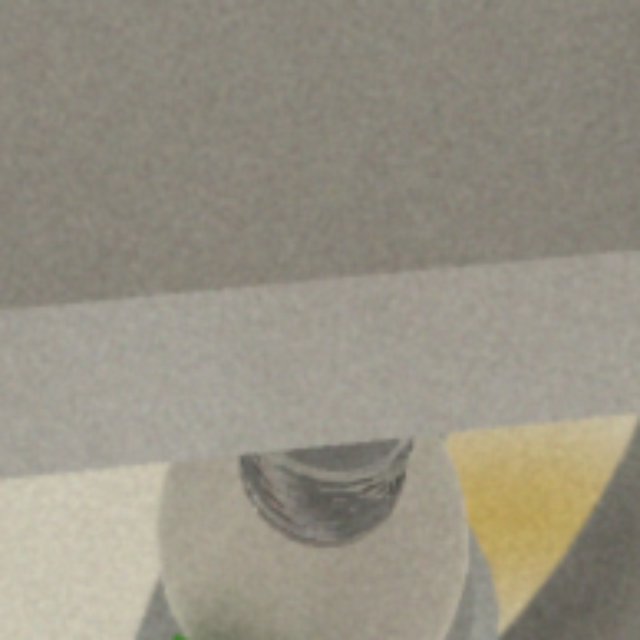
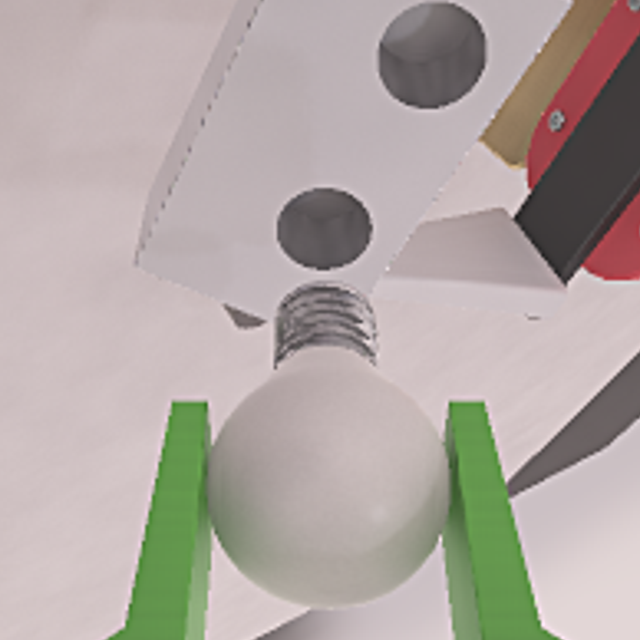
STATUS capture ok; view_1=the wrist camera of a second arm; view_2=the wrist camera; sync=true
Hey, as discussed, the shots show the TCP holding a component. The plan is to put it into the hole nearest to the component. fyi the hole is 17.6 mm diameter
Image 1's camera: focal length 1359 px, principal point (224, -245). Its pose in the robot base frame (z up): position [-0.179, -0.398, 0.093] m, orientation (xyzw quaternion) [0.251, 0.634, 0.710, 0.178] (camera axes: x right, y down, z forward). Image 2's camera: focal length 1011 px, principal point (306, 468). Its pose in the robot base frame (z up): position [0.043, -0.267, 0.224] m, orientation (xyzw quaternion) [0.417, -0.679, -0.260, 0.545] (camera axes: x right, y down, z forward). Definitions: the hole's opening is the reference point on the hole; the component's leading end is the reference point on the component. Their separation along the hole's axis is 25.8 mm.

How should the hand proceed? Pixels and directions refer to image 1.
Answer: It's lined up and straight, so slide it straight in.
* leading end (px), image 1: (331, 382)
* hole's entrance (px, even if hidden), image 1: (350, 245)
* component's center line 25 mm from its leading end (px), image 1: (317, 483)
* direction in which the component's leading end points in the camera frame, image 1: [0.01, -0.74, -0.68]
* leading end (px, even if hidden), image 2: (324, 319)
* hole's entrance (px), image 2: (324, 230)
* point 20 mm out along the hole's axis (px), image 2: (325, 297)
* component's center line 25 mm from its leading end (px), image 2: (327, 424)
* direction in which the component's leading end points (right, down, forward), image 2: [0.00, -0.73, 0.68]
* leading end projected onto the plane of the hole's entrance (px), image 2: (323, 230)
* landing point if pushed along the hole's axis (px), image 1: (351, 244)
